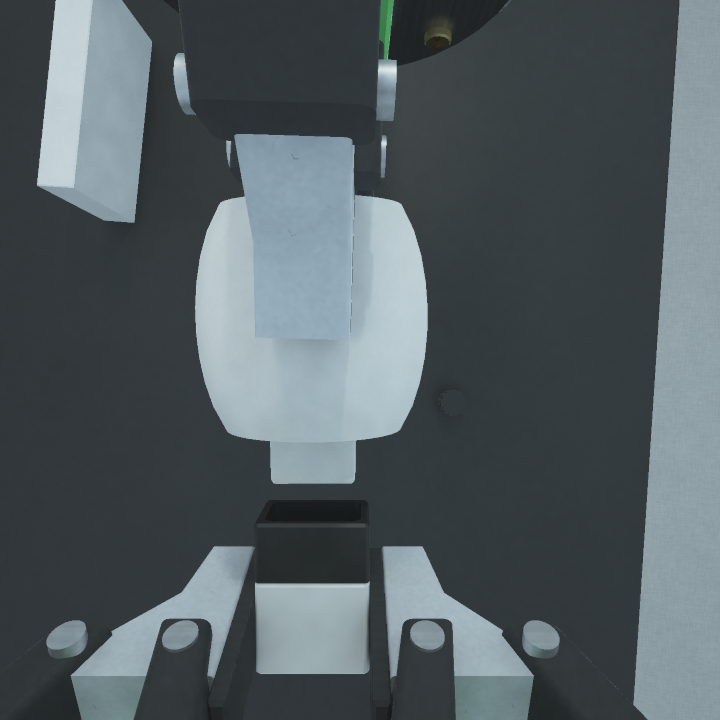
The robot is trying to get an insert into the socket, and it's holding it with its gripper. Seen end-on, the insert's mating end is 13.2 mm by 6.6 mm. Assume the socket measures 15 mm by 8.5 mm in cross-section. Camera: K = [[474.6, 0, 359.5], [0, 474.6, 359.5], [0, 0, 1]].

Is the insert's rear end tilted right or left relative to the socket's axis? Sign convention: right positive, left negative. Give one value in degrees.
0
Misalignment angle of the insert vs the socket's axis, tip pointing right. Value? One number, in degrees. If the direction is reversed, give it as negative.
0
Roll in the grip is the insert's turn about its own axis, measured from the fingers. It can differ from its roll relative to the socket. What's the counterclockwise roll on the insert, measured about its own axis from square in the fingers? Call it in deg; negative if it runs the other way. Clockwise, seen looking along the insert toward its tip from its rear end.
0
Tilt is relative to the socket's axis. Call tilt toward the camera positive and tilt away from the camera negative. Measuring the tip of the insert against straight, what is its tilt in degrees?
-3°
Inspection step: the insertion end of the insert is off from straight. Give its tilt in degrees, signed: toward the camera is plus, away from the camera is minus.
-3°
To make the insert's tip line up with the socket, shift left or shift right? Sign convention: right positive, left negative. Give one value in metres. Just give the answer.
0.0000
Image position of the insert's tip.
(314, 476)
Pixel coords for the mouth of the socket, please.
(314, 511)
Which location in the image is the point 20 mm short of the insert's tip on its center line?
(313, 354)
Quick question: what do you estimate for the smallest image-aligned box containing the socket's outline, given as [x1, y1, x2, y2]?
[263, 501, 360, 521]
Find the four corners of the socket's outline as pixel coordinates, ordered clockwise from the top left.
(273, 501), (360, 501), (360, 521), (263, 521)
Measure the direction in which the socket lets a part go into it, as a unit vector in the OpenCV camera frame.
[0.00, 1.00, 0.06]
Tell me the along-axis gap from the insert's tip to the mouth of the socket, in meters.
0.0057 m
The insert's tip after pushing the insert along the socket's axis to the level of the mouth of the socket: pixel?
(315, 510)
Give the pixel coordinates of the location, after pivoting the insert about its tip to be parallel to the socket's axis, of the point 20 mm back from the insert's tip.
(314, 353)
